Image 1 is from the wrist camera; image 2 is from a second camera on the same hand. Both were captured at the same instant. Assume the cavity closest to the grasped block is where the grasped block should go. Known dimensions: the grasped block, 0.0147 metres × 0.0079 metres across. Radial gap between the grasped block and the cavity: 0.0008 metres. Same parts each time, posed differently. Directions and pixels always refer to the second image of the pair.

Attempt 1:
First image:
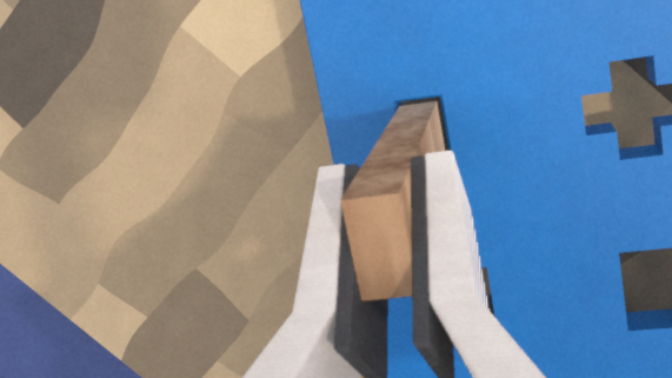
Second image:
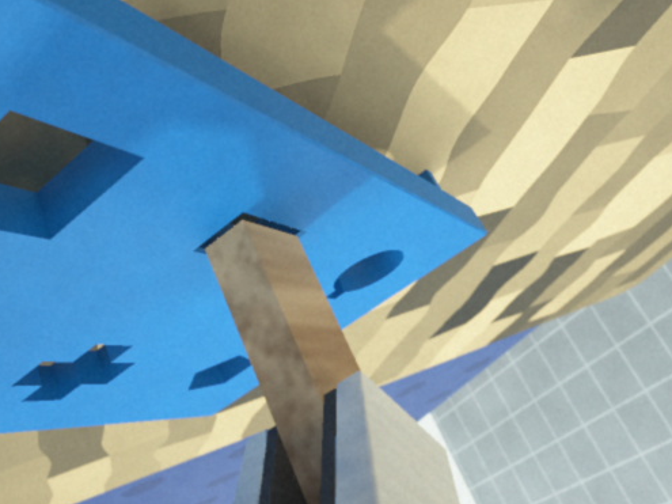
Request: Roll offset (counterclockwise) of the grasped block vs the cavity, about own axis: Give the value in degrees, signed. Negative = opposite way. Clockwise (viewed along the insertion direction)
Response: 0

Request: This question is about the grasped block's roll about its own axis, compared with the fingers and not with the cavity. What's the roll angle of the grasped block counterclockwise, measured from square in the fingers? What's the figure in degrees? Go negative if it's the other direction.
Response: 0

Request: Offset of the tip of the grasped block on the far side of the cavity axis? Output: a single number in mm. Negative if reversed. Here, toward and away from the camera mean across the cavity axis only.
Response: 0.0

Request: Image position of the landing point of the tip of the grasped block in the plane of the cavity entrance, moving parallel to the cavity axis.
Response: [252, 241]

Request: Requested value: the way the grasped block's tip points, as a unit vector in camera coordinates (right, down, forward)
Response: [-0.42, -0.82, 0.40]

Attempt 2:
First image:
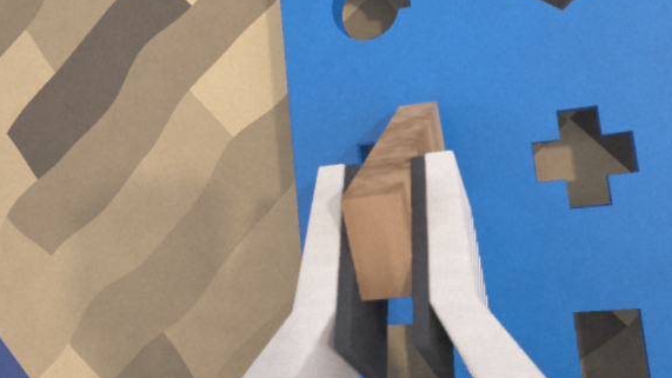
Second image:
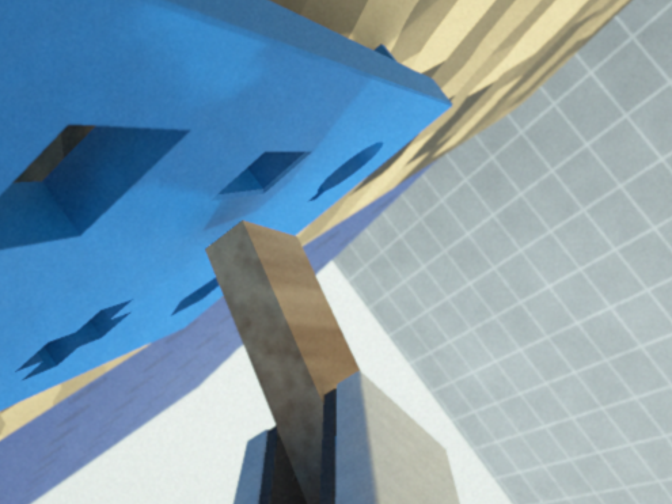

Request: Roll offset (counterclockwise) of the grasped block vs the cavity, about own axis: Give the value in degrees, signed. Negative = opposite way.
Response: 0

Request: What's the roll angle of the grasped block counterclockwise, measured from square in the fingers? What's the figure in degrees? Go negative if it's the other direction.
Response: 0

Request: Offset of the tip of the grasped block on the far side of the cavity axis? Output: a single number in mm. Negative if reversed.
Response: 11.7

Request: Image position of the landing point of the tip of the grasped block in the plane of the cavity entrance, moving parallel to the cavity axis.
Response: [235, 217]

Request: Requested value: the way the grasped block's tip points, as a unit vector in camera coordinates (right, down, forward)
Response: [-0.42, -0.82, 0.40]

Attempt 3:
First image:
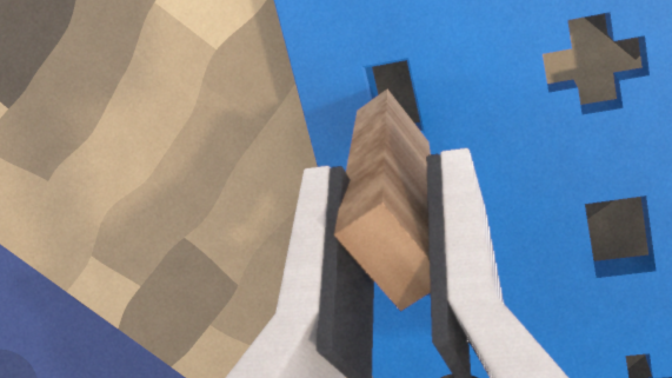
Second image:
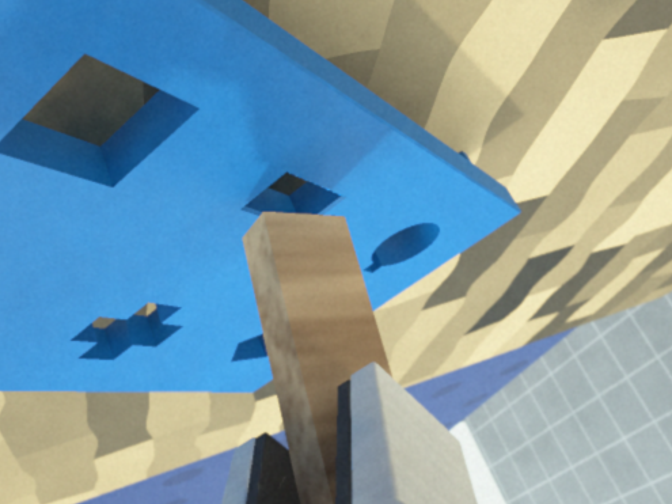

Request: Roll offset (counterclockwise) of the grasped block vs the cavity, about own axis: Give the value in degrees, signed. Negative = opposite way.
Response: 24

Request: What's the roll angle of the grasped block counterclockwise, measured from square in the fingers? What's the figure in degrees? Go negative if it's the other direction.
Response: 26

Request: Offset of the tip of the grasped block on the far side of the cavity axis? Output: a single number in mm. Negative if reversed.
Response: -3.7

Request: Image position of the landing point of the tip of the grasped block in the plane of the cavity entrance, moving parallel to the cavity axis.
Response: [281, 197]

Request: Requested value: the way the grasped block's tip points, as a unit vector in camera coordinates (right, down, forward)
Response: [-0.26, -0.86, 0.43]
